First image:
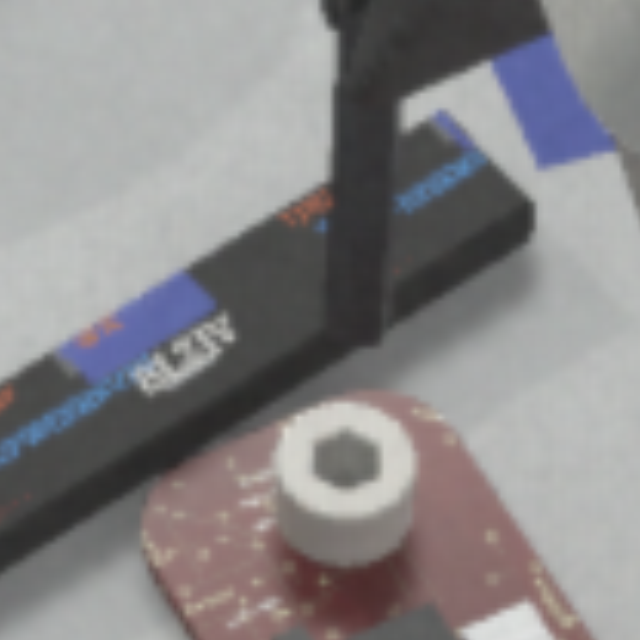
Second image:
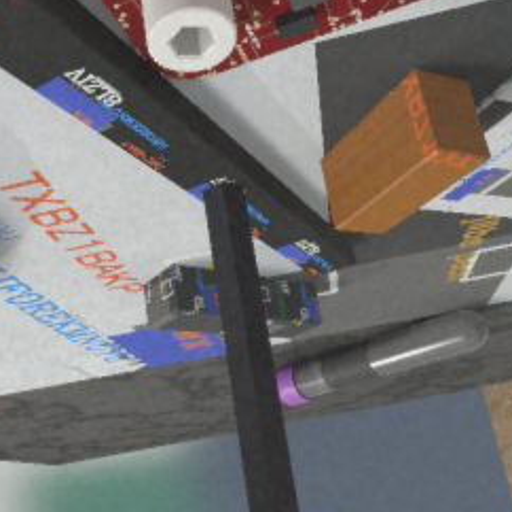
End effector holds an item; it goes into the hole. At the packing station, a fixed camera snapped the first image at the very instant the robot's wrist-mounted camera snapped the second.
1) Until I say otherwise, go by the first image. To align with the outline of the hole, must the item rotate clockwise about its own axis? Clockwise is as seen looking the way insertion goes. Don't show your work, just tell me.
no
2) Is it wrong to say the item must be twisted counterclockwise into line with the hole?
No
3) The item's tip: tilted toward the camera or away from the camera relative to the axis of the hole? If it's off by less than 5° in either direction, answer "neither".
neither
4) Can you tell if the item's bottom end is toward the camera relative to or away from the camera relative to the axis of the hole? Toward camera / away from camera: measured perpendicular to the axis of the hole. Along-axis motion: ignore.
toward
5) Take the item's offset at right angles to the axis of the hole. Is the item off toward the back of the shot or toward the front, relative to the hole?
Toward the front
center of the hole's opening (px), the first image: [345, 459]
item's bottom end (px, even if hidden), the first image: [356, 326]
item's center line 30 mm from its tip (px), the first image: [365, 162]
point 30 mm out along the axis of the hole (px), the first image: [353, 306]
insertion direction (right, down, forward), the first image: [0.09, 0.60, 0.80]
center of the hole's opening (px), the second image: [192, 43]
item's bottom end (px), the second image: [223, 190]
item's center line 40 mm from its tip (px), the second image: [266, 459]
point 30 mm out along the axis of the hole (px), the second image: [217, 203]
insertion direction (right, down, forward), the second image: [-0.14, -0.93, 0.33]
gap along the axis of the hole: 28 mm
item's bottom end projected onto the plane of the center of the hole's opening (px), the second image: [199, 41]
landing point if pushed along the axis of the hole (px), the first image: [348, 468]
